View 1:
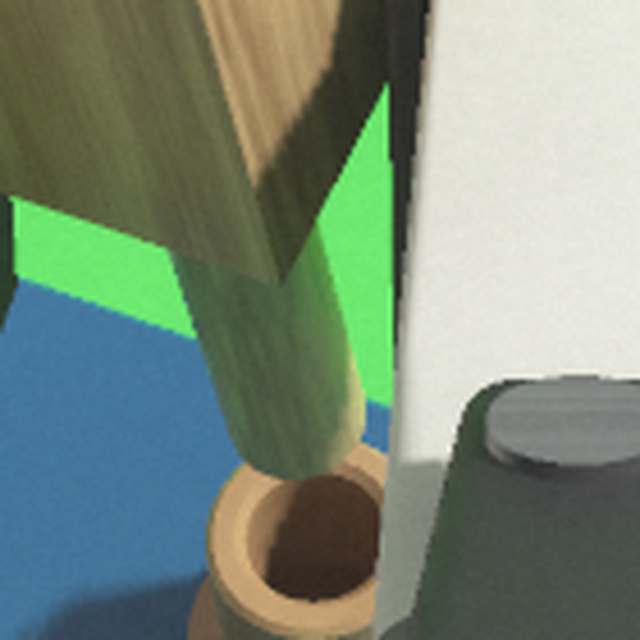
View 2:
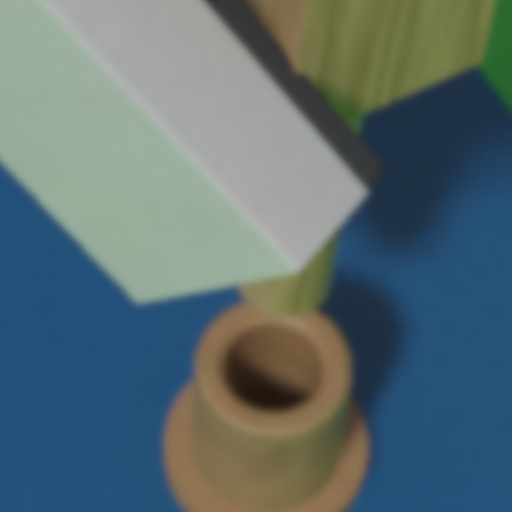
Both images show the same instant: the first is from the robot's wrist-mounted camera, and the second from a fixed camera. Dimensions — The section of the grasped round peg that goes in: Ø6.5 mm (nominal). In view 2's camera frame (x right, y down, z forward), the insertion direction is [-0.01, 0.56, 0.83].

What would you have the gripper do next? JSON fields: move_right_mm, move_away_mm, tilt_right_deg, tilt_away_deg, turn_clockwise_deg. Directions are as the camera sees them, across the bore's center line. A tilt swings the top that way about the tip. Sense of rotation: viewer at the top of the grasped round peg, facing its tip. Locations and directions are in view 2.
{"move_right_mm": 0.0, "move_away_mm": 0.0, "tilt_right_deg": -2, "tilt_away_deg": -4, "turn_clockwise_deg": 0}
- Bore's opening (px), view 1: (315, 532)
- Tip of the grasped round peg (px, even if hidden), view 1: (299, 424)
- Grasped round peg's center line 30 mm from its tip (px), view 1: (196, 80)
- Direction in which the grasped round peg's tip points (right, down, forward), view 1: [0.07, 0.57, 0.82]
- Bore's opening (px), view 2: (273, 363)
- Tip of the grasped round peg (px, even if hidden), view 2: (282, 281)
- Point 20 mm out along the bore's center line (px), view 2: (287, 221)
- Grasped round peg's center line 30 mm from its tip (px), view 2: (325, 14)
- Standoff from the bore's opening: 12 mm
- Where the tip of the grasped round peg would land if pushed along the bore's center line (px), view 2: (274, 362)
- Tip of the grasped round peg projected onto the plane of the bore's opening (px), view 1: (314, 531)
